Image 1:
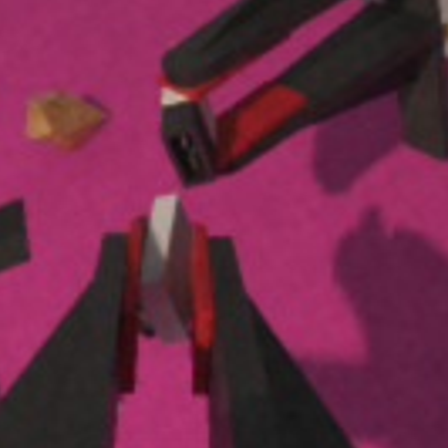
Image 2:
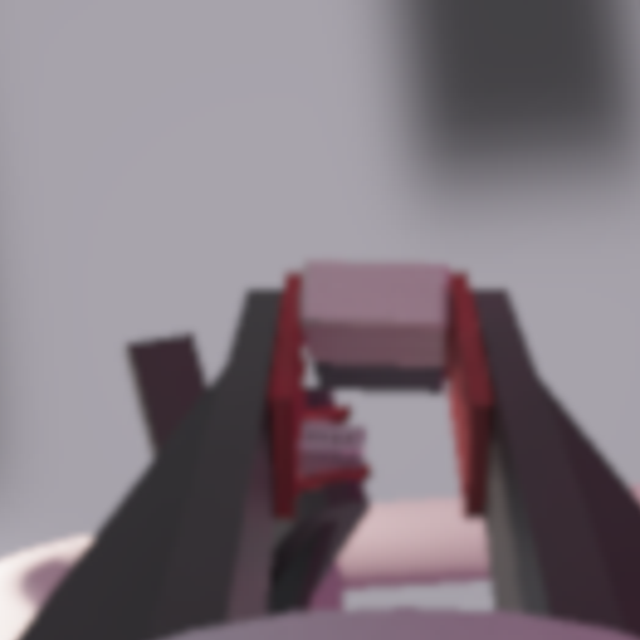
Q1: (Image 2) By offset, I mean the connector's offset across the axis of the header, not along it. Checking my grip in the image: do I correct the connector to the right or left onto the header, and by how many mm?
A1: Right, 10 mm
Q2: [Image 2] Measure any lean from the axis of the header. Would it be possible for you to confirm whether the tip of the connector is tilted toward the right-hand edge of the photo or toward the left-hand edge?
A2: It is tilted toward the right-hand edge.
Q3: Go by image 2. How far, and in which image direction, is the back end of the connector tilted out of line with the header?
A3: 5° to the left
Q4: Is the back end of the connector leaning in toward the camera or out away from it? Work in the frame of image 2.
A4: away
